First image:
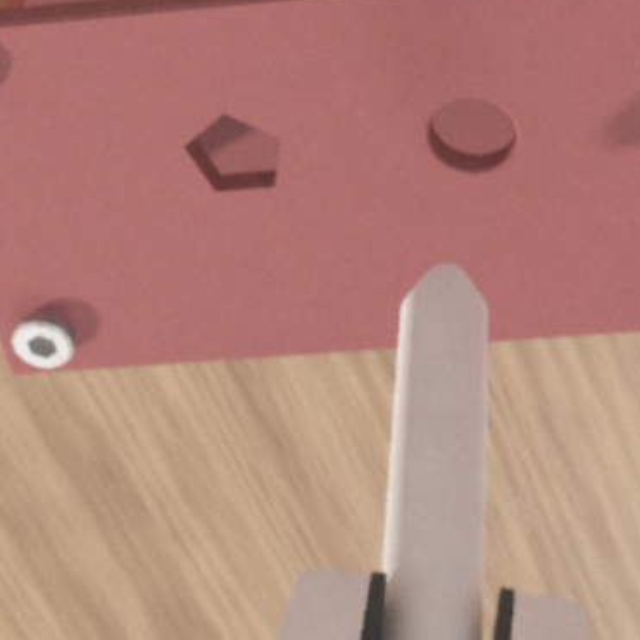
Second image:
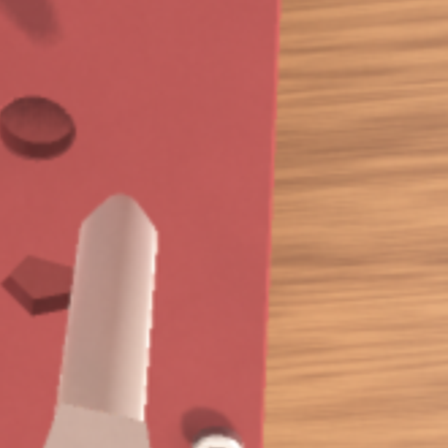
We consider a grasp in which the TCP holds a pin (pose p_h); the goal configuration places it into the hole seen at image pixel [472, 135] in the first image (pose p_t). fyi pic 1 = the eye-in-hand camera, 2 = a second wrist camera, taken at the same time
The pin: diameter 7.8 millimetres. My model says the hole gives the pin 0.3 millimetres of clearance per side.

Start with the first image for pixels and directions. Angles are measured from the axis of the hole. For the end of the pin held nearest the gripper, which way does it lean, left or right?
right
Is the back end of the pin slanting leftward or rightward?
It slants rightward.
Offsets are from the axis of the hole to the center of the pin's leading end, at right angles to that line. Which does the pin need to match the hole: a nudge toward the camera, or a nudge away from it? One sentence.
It needs a nudge toward the camera.
